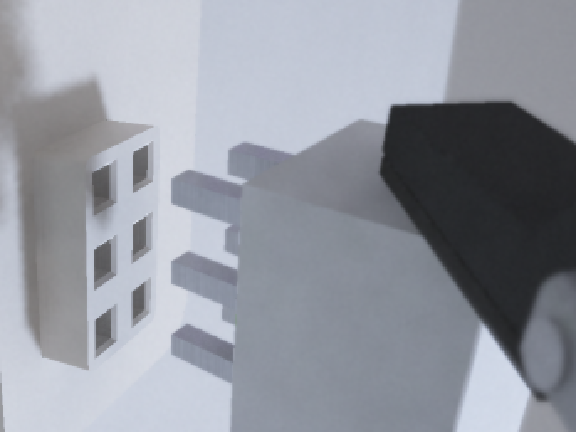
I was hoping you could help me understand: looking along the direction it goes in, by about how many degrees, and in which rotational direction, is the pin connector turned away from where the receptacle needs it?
6.1° counterclockwise
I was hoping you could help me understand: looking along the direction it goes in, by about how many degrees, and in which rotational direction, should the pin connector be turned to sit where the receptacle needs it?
6.1° clockwise
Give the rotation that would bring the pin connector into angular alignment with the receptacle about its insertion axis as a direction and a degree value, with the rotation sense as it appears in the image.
clockwise 6.1 deg
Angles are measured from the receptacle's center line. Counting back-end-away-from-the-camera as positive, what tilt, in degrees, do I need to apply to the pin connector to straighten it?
11.0 degrees
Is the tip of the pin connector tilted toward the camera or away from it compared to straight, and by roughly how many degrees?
Away from the camera, 11.0°
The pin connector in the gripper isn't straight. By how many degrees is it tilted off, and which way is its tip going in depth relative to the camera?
11.0°, tip away from the camera
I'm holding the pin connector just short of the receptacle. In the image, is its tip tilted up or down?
Up
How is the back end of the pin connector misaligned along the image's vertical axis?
Tilted down
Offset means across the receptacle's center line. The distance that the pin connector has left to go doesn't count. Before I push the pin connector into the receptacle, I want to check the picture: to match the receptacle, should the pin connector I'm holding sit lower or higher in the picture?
lower
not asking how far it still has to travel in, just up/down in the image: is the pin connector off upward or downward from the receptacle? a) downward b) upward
b
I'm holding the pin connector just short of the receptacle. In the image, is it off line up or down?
up
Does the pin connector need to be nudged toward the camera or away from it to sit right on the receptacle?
Away from it
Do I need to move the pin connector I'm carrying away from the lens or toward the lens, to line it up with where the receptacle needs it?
I need to move it away from the lens.
